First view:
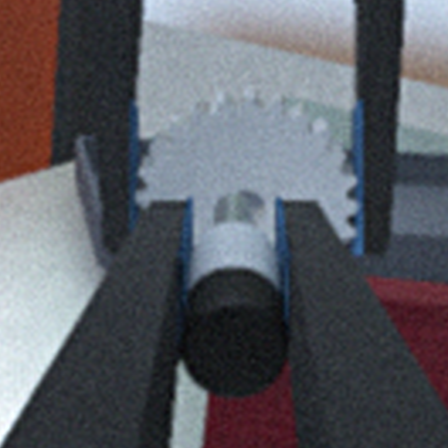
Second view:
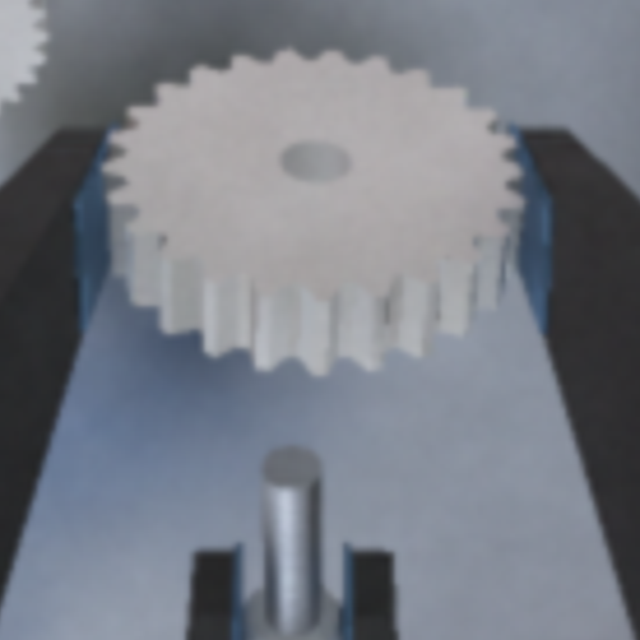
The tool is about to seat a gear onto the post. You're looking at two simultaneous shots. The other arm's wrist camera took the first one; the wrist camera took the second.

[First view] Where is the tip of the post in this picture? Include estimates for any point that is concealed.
(234, 213)
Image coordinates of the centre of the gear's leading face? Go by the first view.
(245, 209)
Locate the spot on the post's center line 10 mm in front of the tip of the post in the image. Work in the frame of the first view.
(234, 195)
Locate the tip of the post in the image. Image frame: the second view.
(291, 467)
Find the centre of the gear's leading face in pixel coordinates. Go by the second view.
(312, 232)
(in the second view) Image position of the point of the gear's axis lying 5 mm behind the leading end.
(314, 189)
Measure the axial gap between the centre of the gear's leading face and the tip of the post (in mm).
24.6 mm
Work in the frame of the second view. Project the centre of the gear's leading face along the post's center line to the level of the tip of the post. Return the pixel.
(311, 422)
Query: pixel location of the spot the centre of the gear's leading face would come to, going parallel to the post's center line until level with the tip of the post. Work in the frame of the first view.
(247, 254)
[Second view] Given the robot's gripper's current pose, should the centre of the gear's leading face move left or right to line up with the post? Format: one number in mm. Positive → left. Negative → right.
2.0
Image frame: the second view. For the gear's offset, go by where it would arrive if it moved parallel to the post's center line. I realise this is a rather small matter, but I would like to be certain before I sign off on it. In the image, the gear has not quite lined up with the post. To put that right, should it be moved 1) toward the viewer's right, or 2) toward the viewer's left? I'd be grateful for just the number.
2
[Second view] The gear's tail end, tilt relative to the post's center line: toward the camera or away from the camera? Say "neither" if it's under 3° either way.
neither
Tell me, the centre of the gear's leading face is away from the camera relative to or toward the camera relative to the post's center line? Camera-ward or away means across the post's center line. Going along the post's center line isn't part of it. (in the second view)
Away
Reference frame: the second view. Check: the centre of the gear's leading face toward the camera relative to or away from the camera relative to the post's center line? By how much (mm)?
Away, 6.4 mm
